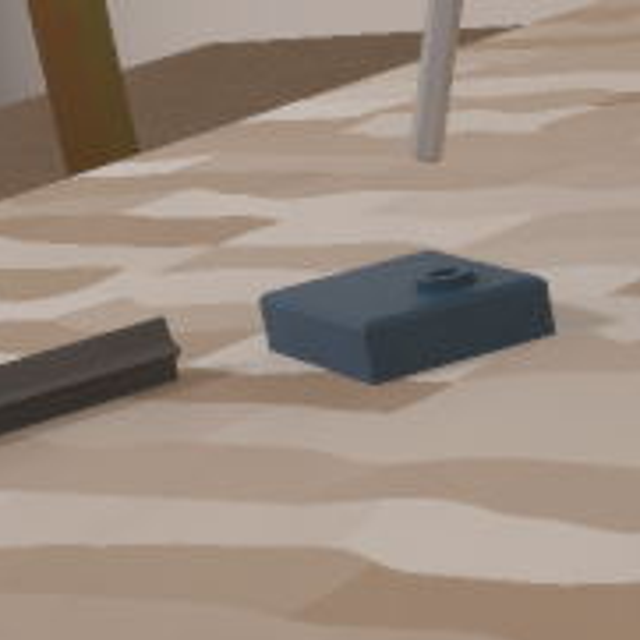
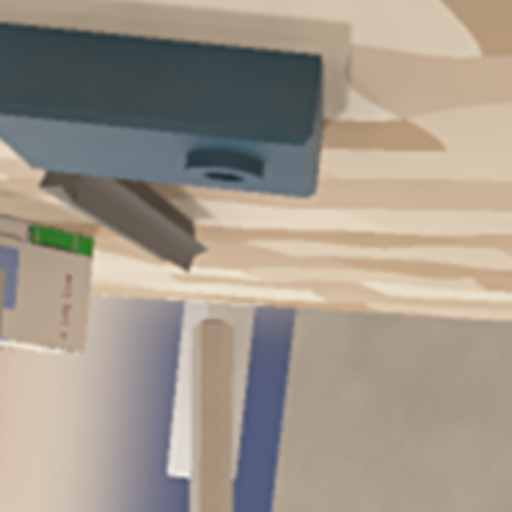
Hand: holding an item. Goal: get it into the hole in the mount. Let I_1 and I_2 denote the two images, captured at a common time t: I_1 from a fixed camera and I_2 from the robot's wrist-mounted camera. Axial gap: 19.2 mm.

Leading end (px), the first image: (424, 159)
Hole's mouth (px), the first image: (443, 272)
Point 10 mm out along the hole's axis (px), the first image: (432, 213)
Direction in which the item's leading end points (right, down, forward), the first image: [-0.17, 0.92, 0.35]
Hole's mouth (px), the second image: (223, 177)
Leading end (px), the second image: (212, 325)
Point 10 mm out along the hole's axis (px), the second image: (215, 254)
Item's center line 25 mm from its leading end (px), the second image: (211, 505)
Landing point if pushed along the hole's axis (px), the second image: (228, 177)
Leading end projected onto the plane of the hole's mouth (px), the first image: (446, 272)

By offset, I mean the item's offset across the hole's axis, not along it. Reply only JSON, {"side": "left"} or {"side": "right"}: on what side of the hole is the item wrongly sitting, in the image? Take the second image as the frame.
{"side": "right"}

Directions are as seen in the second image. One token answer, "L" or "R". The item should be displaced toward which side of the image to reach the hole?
L

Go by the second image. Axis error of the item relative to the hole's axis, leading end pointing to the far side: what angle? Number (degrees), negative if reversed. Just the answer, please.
17

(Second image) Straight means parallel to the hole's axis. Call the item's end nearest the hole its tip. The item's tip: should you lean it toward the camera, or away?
toward
